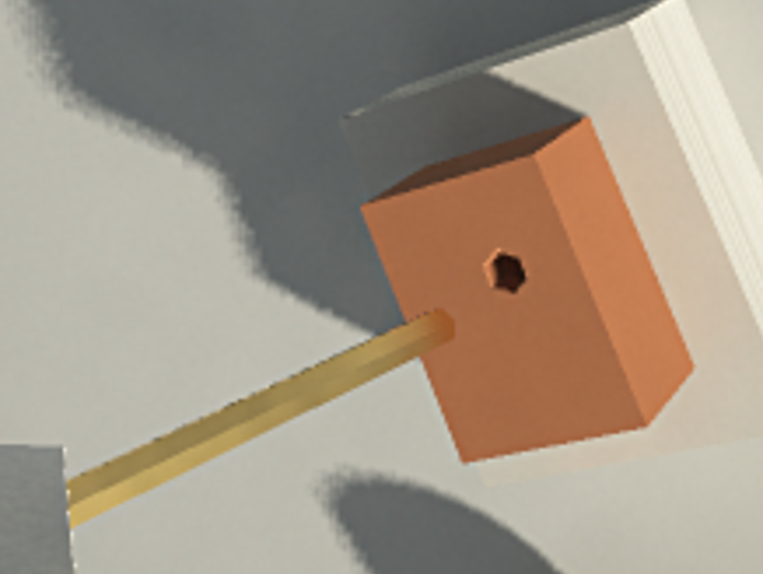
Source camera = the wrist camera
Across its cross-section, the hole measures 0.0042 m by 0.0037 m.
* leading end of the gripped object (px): (441, 325)
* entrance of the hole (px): (505, 272)
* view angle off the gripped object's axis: 34.9 degrees
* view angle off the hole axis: 27.4 degrees
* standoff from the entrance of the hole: 12 mm
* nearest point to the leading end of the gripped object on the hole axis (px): (461, 308)
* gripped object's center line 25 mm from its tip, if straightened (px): (330, 416)
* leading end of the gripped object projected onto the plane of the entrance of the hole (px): (485, 289)
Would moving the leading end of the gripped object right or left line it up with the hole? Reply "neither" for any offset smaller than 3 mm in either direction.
neither
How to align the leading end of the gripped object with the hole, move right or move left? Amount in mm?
right, 2 mm
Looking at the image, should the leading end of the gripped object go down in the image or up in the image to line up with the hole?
up
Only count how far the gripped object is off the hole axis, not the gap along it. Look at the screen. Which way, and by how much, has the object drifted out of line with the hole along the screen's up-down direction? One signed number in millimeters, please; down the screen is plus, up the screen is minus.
+2 mm
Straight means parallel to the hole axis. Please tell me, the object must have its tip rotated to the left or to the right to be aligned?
To the left.
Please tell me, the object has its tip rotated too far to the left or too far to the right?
Too far to the right.
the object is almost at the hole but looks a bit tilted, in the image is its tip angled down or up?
its tip is angled down.
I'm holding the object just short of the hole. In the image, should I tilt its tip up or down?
Up
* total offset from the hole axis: 3 mm
